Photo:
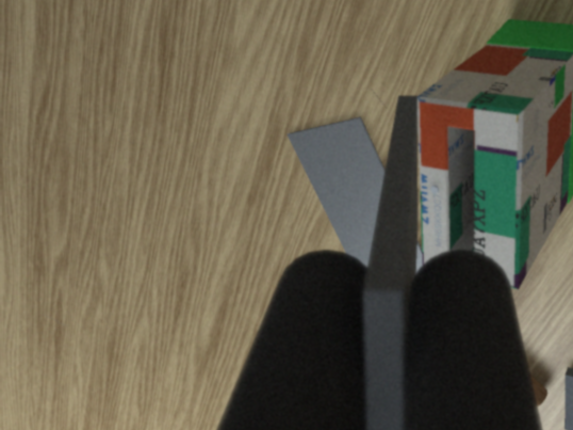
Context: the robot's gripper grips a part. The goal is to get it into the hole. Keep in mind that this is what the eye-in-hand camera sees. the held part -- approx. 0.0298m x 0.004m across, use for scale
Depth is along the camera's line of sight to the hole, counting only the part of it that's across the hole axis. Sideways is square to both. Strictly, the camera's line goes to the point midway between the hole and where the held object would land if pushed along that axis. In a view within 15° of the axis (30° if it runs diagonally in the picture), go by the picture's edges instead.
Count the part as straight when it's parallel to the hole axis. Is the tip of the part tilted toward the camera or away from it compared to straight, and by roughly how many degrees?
Away from the camera, 20.9°

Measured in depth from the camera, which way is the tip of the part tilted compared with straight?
Away from the camera

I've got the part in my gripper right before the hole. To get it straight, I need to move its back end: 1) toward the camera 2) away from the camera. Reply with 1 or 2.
2

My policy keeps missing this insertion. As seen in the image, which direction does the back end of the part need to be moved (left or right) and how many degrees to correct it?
Left, 14.5 degrees

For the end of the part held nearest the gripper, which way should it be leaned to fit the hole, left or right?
left

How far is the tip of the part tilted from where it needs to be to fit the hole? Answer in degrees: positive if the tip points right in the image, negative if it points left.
-14.5°

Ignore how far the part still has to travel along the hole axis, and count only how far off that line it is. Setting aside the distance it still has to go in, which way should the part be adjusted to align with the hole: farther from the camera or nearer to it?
Farther

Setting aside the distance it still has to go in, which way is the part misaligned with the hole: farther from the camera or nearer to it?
Nearer

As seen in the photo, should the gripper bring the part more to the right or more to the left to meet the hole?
It should bring it more to the right.

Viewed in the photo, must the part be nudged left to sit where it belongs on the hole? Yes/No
No
